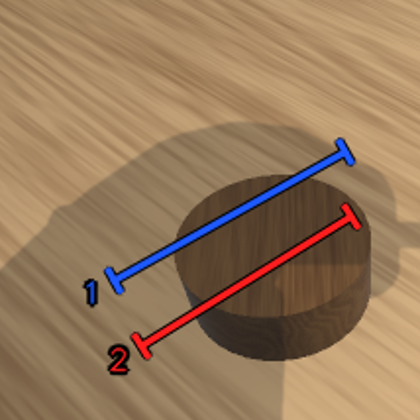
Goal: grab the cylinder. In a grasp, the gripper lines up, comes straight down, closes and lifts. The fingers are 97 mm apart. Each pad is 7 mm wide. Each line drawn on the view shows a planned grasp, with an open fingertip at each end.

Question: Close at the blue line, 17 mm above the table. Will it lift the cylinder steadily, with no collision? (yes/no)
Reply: no
